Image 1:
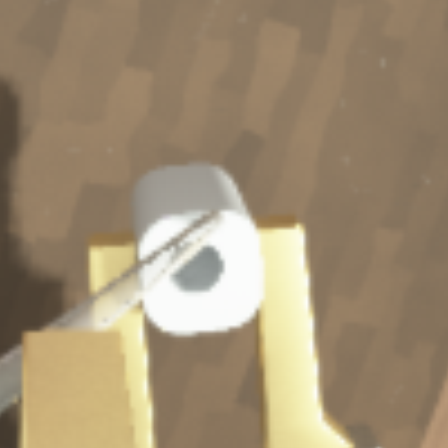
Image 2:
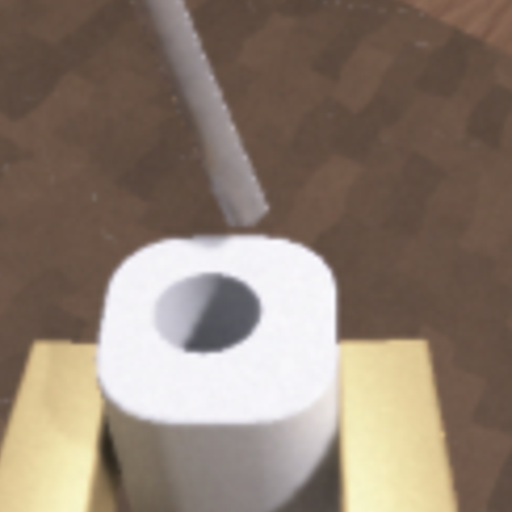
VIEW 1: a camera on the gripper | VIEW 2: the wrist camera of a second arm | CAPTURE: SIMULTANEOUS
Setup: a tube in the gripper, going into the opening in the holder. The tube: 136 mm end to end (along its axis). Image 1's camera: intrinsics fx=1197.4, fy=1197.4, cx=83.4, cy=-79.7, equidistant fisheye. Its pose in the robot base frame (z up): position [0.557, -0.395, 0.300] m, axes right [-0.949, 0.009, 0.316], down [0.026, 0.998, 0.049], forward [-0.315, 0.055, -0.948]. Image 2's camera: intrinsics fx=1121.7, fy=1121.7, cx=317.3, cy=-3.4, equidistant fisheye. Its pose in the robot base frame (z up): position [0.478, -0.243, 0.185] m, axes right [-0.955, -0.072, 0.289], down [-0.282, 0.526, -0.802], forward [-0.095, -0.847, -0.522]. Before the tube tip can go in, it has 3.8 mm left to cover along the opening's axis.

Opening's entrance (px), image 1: (195,267)
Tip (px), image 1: (214,221)
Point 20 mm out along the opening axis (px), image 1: (206,305)
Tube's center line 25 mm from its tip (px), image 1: (184,245)
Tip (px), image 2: (247,214)
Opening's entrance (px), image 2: (206,312)
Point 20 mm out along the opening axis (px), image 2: (187,158)
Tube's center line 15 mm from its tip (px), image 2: (194,91)
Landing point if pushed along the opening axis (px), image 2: (249,240)
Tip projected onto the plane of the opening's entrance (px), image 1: (211,215)
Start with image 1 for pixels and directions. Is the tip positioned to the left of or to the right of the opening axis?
Right
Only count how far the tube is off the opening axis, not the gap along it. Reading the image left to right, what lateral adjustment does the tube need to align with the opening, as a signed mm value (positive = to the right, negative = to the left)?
-6.0 mm
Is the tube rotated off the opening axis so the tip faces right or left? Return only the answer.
Right
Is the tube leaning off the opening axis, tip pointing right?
Yes
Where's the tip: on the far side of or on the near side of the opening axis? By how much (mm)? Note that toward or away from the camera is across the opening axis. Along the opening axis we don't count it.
9.1 mm to the near side
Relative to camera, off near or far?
Near
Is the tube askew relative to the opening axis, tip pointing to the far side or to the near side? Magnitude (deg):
13.4° to the far side
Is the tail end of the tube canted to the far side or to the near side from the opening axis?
Near side
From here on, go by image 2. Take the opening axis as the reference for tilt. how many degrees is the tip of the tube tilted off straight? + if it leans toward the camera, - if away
+11.9°
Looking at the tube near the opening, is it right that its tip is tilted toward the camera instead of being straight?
Yes
